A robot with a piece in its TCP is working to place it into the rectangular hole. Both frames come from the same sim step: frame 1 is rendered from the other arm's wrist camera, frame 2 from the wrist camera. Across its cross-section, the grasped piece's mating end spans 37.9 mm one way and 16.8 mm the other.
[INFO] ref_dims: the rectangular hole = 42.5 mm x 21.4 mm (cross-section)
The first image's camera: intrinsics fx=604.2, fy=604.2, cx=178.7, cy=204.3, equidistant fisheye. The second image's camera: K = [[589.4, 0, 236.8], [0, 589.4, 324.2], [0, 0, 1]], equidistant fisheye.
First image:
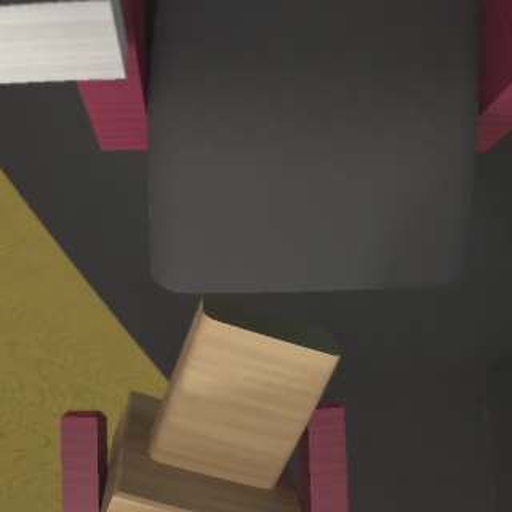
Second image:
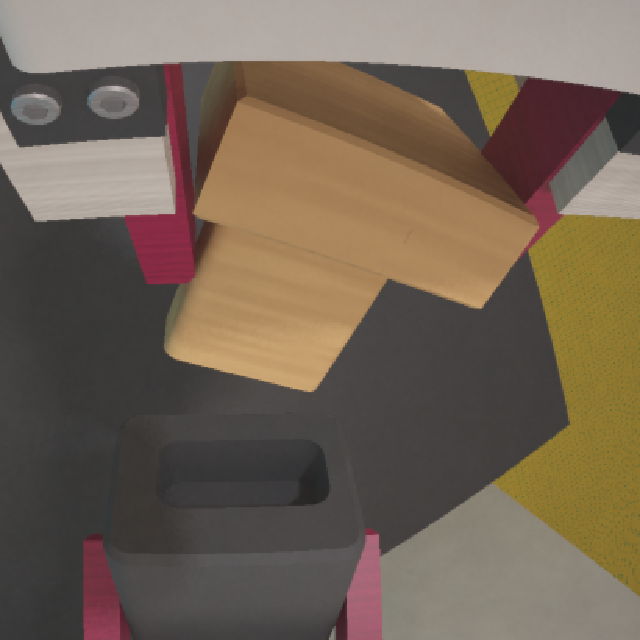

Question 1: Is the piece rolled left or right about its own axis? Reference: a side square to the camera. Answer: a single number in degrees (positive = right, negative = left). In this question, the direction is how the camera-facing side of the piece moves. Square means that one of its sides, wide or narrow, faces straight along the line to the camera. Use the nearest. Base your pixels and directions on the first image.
16
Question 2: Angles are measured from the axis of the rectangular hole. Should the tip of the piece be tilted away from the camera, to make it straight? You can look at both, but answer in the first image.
No
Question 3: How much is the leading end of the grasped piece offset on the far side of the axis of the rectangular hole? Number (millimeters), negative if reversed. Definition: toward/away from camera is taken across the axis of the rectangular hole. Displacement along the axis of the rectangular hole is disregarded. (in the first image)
15.1
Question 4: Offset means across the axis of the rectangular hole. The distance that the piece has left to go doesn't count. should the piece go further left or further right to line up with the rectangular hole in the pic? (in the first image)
further right
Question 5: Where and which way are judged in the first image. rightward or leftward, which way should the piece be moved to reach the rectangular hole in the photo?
rightward
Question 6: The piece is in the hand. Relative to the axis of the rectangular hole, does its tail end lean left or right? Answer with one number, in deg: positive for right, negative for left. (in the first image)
-19
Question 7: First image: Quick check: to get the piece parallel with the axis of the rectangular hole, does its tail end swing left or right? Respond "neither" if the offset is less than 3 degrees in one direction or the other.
right
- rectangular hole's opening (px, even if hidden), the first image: [284, 248]
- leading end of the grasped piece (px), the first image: [271, 325]
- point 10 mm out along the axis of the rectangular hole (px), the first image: [282, 290]
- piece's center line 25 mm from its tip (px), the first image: [237, 403]
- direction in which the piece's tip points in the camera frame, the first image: [0.32, -0.92, -0.20]
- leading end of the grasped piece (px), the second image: [242, 350]
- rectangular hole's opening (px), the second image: [242, 472]
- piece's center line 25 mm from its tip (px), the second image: [285, 269]
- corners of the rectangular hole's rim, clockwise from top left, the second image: [159, 440], [321, 438], [333, 503], [154, 508]
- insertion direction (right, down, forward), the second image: [-0.02, 0.80, 0.61]
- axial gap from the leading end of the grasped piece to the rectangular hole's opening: 26.6 mm
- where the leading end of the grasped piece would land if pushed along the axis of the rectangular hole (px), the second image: [239, 427]
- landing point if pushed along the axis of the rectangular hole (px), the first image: [275, 227]
